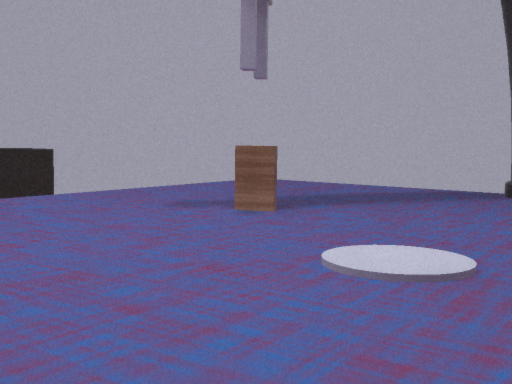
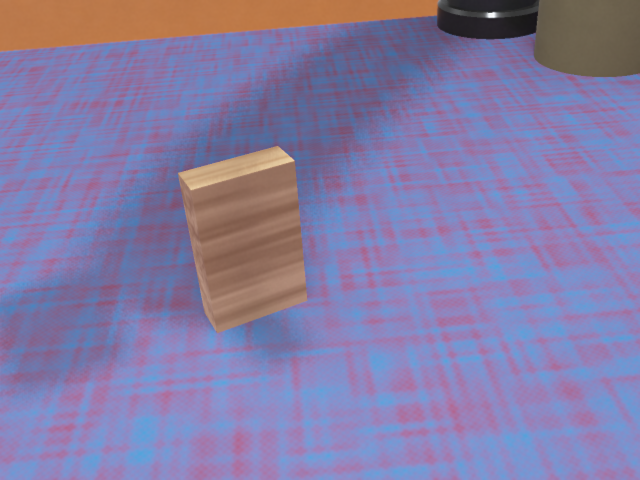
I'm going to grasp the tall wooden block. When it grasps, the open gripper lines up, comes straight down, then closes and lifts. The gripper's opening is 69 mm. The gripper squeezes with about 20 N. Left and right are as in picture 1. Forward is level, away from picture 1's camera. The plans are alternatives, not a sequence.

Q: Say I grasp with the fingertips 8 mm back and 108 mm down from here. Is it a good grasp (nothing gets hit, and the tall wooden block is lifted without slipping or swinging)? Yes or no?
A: Yes

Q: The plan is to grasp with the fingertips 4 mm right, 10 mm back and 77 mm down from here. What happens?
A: It's held firmly, and lifts cleanly.

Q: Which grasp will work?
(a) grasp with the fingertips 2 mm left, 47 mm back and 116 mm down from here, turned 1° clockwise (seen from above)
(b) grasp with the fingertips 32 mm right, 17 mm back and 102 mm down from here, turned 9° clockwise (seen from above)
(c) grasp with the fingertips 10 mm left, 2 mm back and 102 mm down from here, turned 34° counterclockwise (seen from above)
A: (c)

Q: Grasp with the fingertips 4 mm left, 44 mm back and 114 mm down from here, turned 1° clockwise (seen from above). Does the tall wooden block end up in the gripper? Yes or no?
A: No

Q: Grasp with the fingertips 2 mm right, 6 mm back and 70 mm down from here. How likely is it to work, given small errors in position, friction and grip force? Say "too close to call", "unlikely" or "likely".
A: too close to call
